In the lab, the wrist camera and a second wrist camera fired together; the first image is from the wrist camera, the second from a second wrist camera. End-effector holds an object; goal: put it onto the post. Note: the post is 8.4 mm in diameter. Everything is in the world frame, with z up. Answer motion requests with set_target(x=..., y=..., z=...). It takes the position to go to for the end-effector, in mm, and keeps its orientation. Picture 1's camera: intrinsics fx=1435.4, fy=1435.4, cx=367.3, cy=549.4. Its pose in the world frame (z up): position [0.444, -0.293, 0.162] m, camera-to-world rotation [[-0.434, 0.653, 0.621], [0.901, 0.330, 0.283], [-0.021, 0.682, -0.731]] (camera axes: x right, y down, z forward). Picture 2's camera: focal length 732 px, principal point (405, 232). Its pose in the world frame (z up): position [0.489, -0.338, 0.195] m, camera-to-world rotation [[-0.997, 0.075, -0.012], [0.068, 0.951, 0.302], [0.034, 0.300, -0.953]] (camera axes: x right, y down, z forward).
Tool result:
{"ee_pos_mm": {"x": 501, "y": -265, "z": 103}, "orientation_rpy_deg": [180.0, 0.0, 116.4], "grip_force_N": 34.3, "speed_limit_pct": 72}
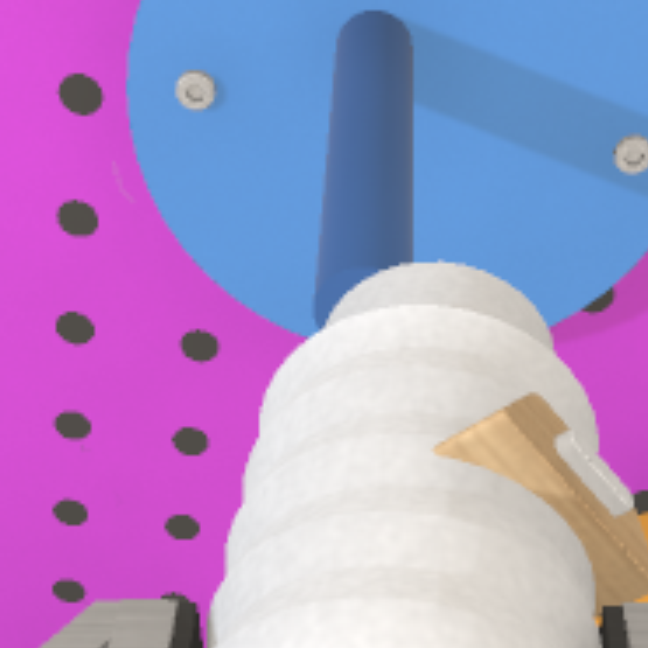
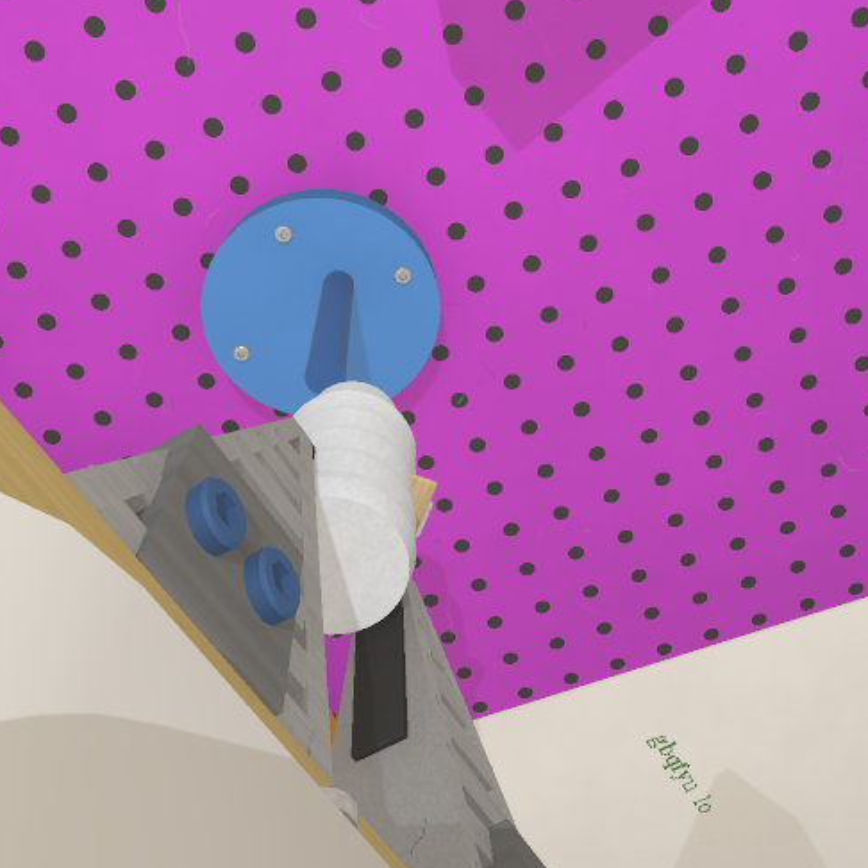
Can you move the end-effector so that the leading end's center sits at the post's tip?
set_target(x=507, y=-269, z=91)
